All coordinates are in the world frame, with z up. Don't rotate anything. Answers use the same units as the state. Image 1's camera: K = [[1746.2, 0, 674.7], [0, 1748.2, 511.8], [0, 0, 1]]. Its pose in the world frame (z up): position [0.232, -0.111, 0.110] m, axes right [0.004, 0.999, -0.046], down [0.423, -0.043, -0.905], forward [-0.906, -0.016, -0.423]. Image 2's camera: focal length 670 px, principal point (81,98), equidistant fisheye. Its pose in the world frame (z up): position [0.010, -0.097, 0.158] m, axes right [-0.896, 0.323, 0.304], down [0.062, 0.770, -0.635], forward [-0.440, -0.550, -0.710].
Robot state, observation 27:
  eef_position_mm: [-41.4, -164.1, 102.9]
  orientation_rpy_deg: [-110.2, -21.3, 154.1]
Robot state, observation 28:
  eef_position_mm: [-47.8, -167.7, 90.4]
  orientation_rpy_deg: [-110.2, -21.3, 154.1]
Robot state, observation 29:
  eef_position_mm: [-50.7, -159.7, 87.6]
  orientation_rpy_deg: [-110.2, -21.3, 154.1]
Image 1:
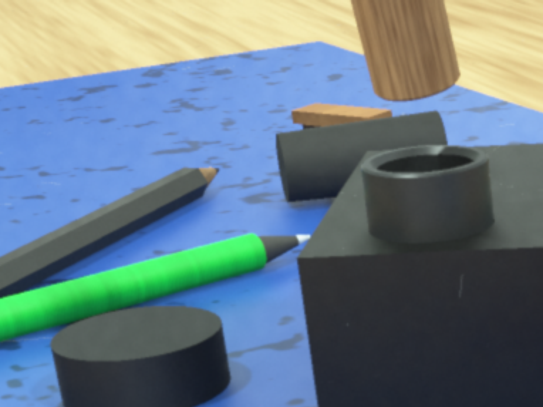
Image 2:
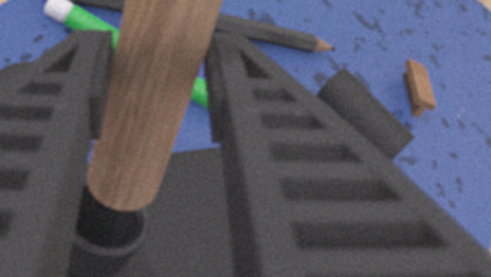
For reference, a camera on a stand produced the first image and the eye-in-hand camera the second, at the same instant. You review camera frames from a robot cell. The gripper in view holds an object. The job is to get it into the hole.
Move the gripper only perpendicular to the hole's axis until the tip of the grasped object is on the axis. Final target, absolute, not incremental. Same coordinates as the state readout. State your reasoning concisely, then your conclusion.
Now at [-50.7, -159.7, 87.6]
Move by [-0.8, -0.3, 0.0]
x: -50.7 - 0.8 = -51.5
y: -159.7 - 0.3 = -160.0
z: 87.6 + 0.0 = 87.6
Final answer: [-51.5, -160.0, 87.6]
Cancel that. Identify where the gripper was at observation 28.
[-47.8, -167.7, 90.4]
